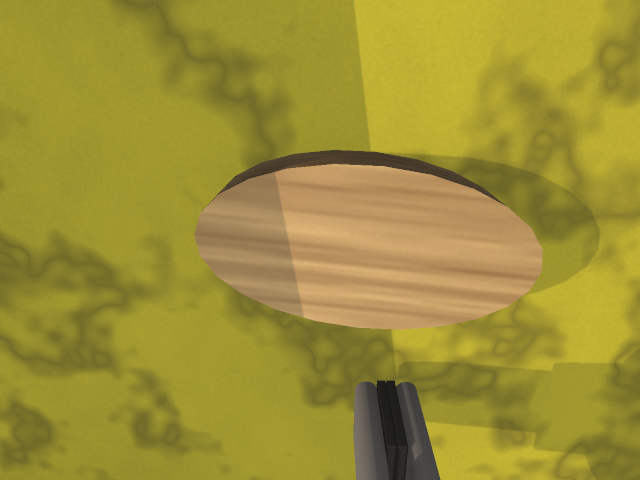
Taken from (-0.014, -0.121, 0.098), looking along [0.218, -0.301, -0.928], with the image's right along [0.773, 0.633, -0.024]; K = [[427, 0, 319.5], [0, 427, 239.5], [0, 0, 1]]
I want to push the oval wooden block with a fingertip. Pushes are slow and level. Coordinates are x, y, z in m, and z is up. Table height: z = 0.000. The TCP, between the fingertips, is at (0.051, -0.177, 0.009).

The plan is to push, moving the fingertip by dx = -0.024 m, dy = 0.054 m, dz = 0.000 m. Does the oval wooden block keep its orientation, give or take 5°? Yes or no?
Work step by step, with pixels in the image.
The push goes from (383, 410) to (472, 207).
In the image, it goes mostly up.
The center of mass is at (366, 239).
The push's line passes right of the center of mass.
Pushing up, right of the center of mass, turns it counterclockwise.
Answer: No
